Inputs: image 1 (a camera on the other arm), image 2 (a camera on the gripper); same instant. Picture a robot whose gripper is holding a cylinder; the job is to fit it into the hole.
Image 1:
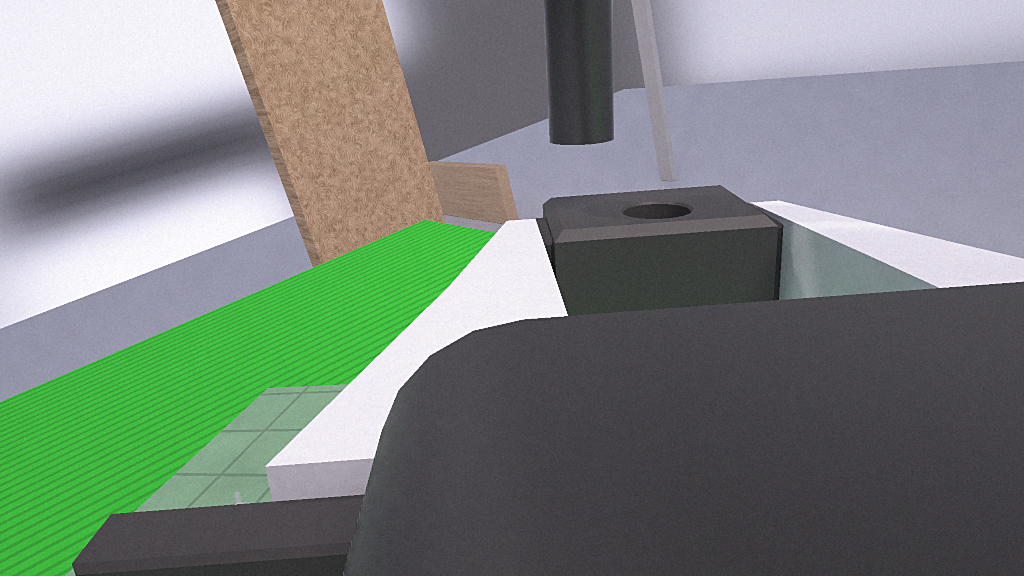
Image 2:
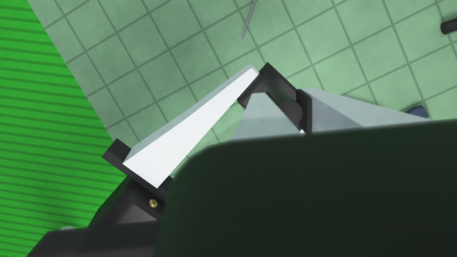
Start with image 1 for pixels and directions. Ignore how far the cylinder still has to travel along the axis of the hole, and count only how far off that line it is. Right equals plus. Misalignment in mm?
-13 mm

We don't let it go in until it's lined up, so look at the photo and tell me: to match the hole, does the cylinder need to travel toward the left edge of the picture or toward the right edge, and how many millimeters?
Toward the right edge, 13 mm

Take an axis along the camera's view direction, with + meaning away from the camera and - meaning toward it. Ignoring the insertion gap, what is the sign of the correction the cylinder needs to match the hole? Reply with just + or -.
-

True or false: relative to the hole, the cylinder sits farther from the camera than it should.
True
